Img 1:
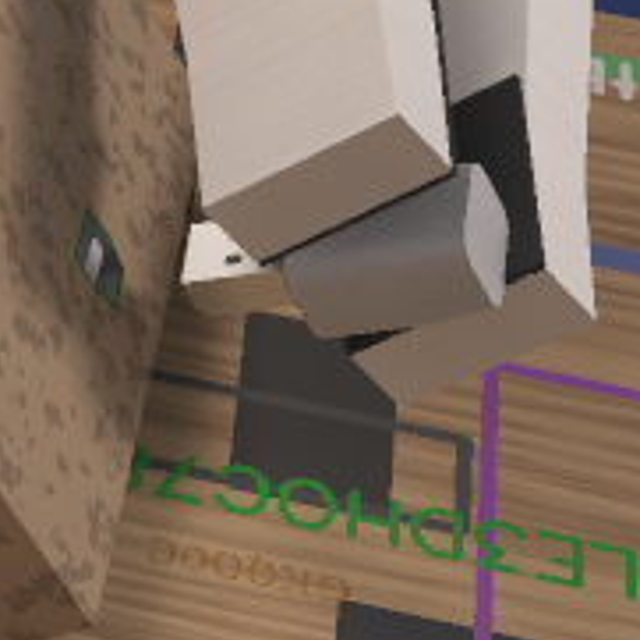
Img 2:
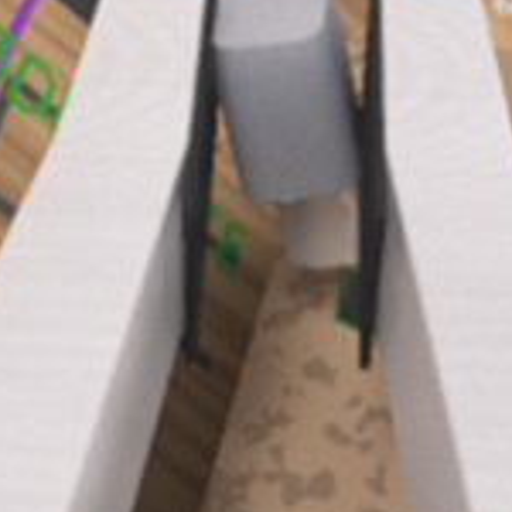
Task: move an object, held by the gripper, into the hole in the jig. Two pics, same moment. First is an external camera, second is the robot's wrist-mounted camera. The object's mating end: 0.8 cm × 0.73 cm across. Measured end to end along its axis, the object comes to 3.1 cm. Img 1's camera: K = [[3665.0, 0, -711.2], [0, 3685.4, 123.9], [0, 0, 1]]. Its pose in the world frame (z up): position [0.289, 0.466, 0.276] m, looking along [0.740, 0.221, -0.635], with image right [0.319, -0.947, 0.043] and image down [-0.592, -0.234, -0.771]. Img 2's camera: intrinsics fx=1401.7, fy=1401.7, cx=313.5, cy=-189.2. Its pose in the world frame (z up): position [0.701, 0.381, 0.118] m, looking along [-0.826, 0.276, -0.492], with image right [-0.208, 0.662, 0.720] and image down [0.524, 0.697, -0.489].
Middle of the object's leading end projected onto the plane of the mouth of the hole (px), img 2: [327, 294]
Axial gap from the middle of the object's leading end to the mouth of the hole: 8.6 mm
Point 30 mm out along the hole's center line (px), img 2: [367, 101]
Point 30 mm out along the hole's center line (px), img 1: [359, 175]
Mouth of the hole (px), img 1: [100, 259]
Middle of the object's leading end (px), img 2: [323, 242]
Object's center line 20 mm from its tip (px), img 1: [380, 249]
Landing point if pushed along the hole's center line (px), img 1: [126, 298]
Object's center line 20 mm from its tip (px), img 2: [289, 95]
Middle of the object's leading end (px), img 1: [197, 275]
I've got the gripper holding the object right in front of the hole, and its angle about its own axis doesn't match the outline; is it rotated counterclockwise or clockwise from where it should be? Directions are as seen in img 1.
It's rotated 11° counterclockwise from where it should be.
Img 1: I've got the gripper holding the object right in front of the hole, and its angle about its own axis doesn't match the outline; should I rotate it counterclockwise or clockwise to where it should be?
Rotate it 11° clockwise.
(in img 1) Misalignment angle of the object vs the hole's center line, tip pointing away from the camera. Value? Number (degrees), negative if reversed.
-1
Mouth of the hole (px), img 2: [377, 300]
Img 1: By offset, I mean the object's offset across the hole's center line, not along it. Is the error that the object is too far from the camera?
Yes
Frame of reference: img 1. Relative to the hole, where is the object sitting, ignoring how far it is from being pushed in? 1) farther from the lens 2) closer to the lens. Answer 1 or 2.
1
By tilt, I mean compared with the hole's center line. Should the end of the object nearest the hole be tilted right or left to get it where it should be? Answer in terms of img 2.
left
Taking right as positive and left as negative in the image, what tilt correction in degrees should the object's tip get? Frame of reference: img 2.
-7°
